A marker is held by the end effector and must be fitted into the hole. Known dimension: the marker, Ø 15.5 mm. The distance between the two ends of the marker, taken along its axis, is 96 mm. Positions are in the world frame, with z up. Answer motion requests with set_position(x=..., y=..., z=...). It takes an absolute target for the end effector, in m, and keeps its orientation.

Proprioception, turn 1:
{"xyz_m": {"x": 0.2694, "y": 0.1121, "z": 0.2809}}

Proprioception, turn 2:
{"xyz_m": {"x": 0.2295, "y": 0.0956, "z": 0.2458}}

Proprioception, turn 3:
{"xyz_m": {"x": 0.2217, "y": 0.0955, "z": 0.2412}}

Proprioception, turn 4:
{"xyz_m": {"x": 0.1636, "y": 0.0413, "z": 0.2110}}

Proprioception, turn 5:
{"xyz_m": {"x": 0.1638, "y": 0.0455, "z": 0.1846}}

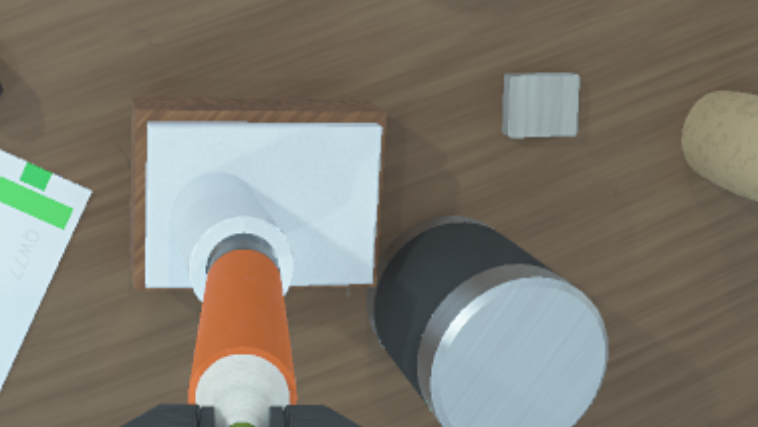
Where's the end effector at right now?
{"x": 0.1638, "y": 0.0455, "z": 0.1846}
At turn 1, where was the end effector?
{"x": 0.2694, "y": 0.1121, "z": 0.2809}
